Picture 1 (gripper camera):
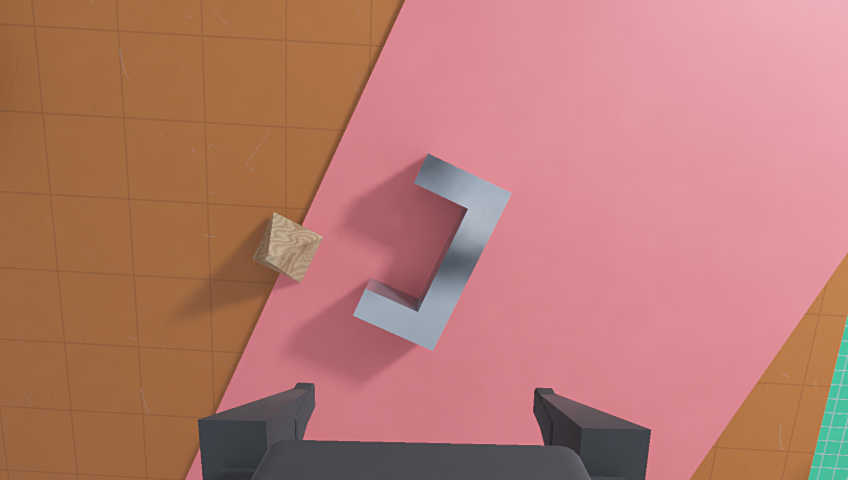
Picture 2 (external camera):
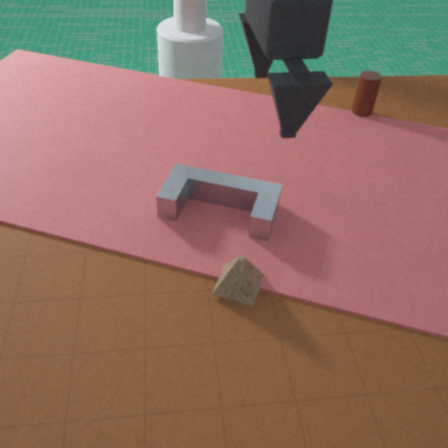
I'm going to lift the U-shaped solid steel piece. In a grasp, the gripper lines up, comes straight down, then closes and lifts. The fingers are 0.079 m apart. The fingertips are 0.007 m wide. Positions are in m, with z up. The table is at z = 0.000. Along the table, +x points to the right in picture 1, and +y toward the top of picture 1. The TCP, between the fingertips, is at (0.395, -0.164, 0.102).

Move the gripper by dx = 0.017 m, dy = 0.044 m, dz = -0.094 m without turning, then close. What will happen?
It's held firmly, and lifts cleanly.

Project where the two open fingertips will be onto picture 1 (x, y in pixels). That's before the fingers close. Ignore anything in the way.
(385, 233) and (526, 236)

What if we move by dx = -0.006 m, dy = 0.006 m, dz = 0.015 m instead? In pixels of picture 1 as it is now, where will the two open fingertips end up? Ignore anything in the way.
(285, 401) and (527, 406)

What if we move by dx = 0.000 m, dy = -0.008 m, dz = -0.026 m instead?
(331, 380) and (517, 384)

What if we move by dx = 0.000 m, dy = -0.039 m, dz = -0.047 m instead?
(344, 417) and (506, 421)

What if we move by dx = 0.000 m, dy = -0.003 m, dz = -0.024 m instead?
(330, 371) and (519, 375)
